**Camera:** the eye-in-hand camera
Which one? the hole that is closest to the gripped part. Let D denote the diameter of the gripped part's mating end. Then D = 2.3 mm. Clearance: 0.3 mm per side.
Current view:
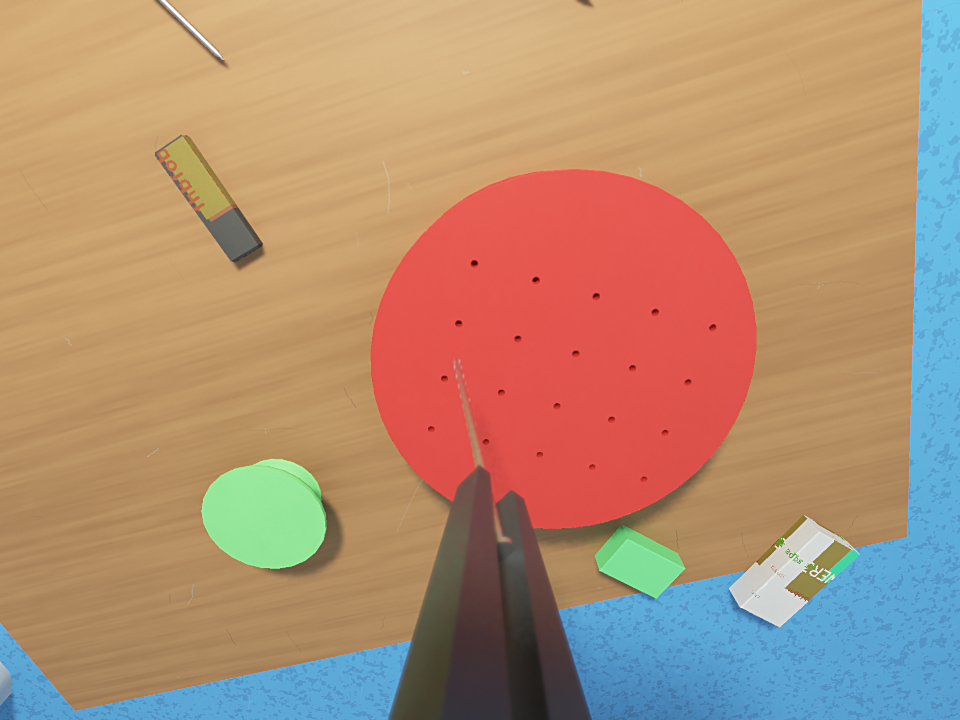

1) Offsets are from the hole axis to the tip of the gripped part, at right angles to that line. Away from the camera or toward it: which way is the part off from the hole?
away
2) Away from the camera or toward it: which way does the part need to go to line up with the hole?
toward
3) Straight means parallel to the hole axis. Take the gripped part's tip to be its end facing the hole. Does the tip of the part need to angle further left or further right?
Further right
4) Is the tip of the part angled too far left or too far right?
Too far left
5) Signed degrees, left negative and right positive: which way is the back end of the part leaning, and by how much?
+10°
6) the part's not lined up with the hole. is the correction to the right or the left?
to the left
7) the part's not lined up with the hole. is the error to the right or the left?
to the right
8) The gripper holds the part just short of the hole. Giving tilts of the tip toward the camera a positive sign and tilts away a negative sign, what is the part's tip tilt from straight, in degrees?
+6°
